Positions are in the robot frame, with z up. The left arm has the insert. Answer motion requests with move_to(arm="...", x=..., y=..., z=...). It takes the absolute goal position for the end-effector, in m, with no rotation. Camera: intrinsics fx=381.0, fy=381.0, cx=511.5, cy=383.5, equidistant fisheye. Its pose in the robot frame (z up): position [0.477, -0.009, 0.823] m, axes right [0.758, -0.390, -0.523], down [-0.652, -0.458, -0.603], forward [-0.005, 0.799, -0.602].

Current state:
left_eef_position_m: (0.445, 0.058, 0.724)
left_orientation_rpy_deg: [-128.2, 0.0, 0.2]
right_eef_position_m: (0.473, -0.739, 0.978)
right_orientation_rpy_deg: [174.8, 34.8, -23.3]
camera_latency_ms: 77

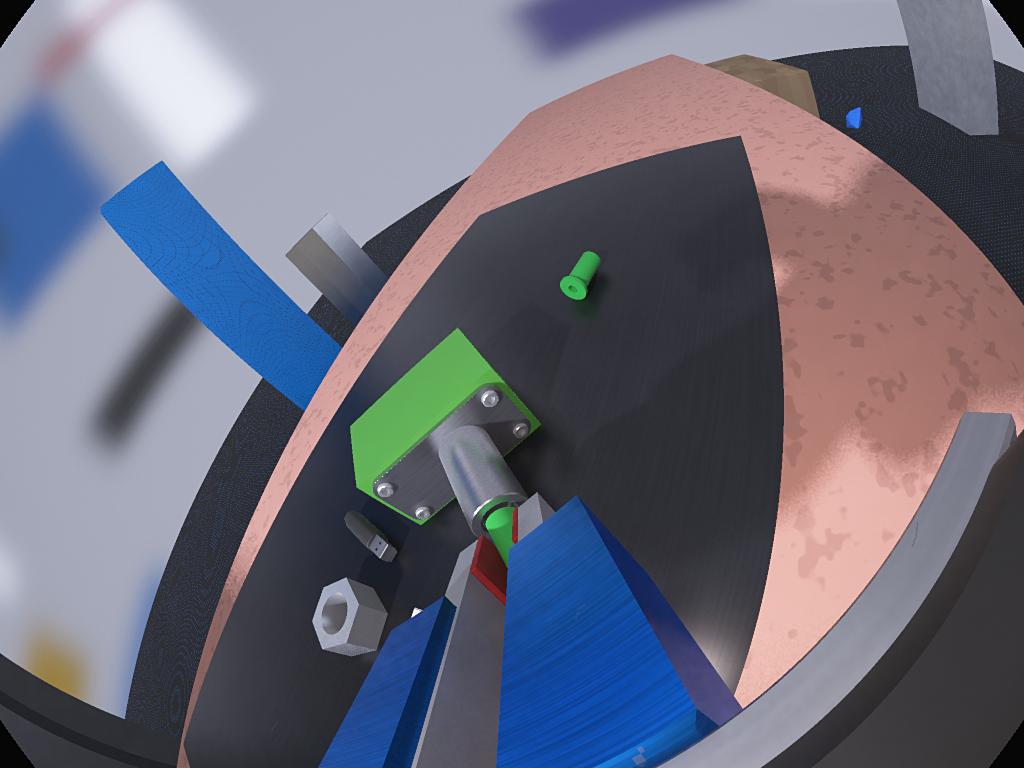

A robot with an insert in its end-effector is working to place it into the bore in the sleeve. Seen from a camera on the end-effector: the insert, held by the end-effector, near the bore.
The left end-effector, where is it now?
(0.445, 0.058, 0.724)
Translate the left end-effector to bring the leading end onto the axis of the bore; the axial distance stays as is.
move_to(arm="left", x=0.445, y=0.058, z=0.724)
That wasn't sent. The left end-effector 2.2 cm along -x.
move_to(arm="left", x=0.423, y=0.058, z=0.724)
